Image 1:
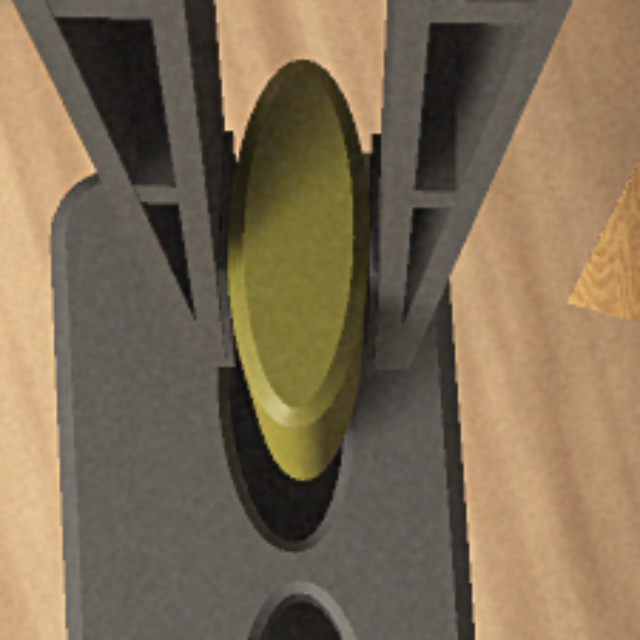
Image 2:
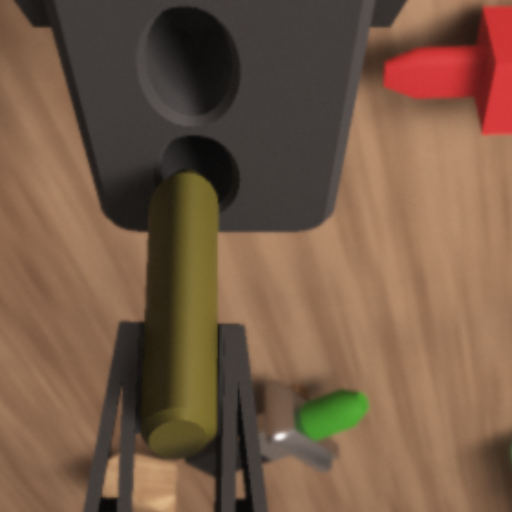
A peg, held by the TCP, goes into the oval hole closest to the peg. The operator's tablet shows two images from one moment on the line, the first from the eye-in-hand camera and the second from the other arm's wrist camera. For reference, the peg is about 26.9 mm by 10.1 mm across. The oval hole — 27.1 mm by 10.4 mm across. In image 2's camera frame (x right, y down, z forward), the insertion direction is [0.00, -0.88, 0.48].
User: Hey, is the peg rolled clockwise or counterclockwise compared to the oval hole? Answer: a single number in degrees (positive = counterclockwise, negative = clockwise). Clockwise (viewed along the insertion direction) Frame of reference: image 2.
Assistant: -5

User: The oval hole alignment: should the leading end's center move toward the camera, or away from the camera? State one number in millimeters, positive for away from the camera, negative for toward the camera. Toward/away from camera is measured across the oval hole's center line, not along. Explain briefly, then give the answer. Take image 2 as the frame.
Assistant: Leading end at (183,203), oval hole at (197,179)
Gap along the axis ≈ 1.7 mm
Pushed straight in, it lands at (183,193)
Its miss has a component of 13.8 px away from the camera
Scale that way ≈ 2.75 px/mm
Offset = 13.8 / 2.75 = 5.0 mm
Final answer: -5.0

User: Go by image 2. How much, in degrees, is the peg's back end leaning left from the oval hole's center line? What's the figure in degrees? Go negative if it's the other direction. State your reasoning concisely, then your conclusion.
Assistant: Leading end at (183,203)
30 mm back along its center line: (178,409)
If it were straight, that would be at (178,409)
The difference has a component of 0.2 px right
At about 7.43 px/mm, that's 0.2 / 7.43 = 0.0 mm
Its back end leans asin(0.0 / 30) = 0° that way
Final answer: 0

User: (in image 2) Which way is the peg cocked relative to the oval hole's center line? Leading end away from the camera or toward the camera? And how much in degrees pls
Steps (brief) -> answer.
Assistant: Leading end at (183,203)
30 mm back along its center line: (178,409)
If it were straight, that would be at (178,409)
The difference has a component of 0.6 px toward the camera
At about 1.7 px/mm, that's 0.6 / 1.7 = 0.4 mm
Its back end leans asin(0.4 / 30) = 1° that way, so its leading end points away from the camera
Final answer: 1 deg away

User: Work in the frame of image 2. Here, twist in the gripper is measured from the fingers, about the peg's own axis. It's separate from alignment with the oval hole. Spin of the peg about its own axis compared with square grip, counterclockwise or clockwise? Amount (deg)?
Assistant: 0 deg
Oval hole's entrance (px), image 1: (286,392)
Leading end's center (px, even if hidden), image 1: (306,333)
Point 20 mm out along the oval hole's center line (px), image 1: (279,347)
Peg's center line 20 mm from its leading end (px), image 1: (302,282)
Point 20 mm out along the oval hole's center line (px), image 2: (194,314)
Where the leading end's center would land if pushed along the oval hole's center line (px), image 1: (306,336)
